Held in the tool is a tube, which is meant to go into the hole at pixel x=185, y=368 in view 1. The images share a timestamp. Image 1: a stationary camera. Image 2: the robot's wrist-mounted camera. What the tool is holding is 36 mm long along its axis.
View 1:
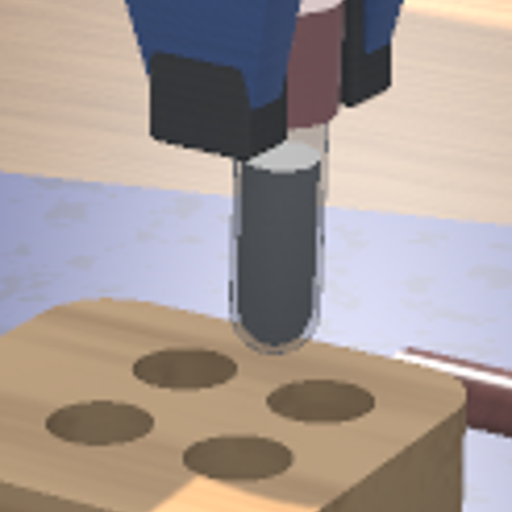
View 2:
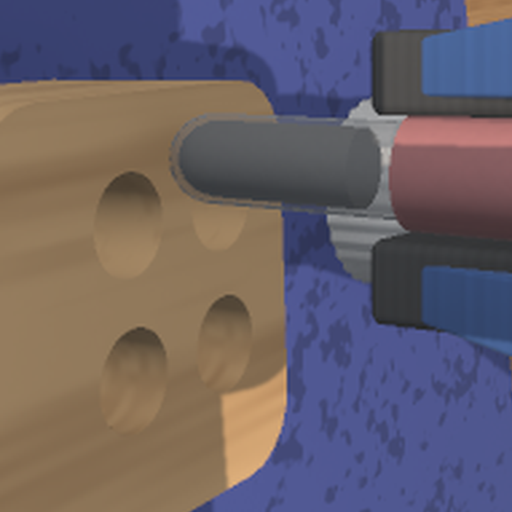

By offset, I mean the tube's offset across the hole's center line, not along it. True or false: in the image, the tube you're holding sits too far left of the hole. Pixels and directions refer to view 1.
False
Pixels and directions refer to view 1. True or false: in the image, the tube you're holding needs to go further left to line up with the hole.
True
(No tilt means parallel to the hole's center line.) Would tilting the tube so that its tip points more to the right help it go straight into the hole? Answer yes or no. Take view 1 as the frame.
yes
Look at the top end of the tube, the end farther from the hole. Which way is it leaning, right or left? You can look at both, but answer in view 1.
Right
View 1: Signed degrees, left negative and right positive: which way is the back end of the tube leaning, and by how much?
+2°
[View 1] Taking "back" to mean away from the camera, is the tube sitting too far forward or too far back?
too far back
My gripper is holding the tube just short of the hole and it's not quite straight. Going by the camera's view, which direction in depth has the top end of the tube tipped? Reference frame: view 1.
Toward the camera
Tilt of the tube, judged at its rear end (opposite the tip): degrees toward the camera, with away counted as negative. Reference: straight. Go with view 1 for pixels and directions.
3°
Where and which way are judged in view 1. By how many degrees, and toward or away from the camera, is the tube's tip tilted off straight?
3 degrees, away from the camera.
